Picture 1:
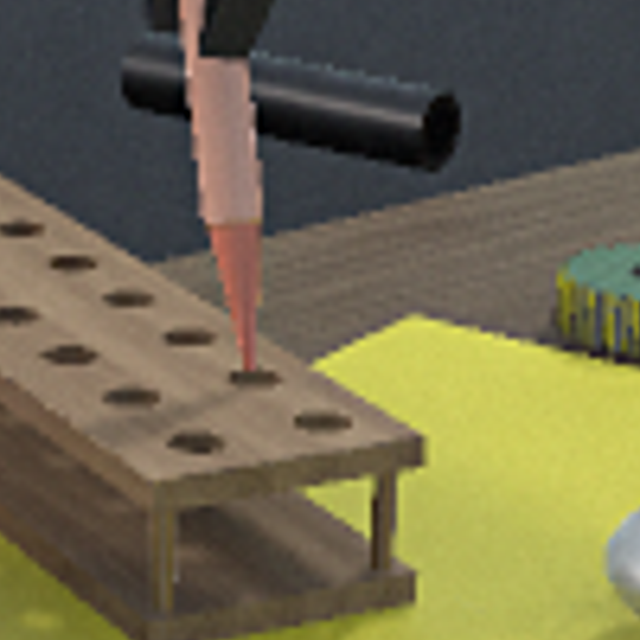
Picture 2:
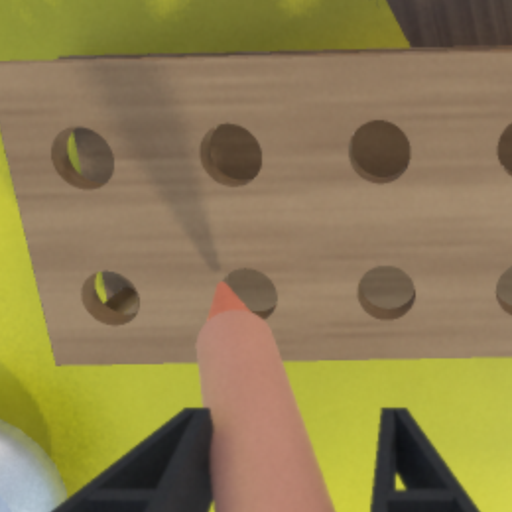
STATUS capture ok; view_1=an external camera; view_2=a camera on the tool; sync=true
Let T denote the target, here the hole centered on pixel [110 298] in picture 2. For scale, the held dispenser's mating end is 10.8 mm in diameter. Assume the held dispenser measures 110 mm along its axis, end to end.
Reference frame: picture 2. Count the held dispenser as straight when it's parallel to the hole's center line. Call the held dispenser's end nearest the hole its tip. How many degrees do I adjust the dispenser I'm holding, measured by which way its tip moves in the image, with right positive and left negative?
19°

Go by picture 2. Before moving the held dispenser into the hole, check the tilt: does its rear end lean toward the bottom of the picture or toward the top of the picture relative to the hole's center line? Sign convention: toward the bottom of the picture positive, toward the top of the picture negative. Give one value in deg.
0

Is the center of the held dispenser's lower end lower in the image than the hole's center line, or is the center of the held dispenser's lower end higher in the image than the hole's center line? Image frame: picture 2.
Higher

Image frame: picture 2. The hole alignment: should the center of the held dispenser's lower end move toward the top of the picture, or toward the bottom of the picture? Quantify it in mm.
3.9 mm down
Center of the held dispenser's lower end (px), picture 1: (250, 370)
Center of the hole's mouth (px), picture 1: (322, 422)
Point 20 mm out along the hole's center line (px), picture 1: (327, 328)
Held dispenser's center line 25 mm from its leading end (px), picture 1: (237, 250)
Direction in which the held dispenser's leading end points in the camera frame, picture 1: [0.11, 0.98, 0.14]
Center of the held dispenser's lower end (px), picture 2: (222, 286)
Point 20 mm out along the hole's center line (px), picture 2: (67, 335)
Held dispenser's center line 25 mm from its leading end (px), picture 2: (232, 331)
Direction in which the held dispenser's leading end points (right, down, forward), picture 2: [-0.32, -0.37, 0.87]
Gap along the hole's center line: 3.7 mm
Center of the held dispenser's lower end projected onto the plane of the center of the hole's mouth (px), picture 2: (226, 281)
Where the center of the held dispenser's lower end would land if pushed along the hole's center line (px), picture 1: (249, 386)

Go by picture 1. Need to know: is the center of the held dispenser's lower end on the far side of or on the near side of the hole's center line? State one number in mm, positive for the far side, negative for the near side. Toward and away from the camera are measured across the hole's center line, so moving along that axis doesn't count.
19.8

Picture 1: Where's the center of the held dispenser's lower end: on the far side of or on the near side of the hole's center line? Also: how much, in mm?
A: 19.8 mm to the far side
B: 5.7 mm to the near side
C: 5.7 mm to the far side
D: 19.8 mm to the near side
A
